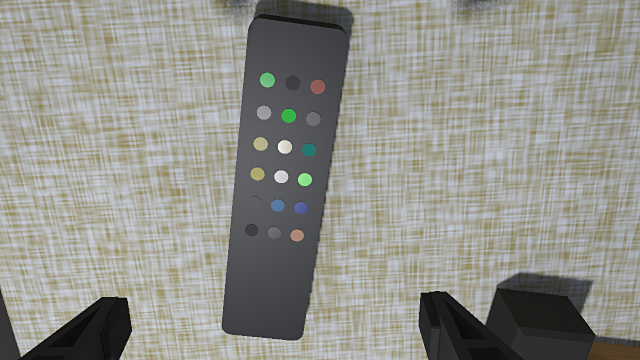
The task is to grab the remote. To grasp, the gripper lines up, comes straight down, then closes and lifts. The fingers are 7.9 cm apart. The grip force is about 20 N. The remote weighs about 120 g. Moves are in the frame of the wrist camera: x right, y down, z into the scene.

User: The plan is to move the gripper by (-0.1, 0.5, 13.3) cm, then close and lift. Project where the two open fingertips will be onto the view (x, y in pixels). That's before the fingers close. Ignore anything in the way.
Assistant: (214, 262) and (371, 260)

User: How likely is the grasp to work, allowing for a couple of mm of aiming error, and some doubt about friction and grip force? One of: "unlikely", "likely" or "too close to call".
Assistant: unlikely

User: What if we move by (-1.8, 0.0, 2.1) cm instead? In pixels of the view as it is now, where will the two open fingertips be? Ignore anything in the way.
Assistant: (93, 298) and (348, 293)

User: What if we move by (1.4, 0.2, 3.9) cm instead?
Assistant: (209, 293) and (440, 289)

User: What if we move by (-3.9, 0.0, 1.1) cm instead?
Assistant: (8, 304) and (279, 300)

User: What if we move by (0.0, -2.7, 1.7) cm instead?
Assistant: (149, 209) and (409, 206)

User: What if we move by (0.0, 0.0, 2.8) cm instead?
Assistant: (158, 293) and (404, 289)

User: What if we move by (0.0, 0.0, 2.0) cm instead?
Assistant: (151, 298) and (407, 293)
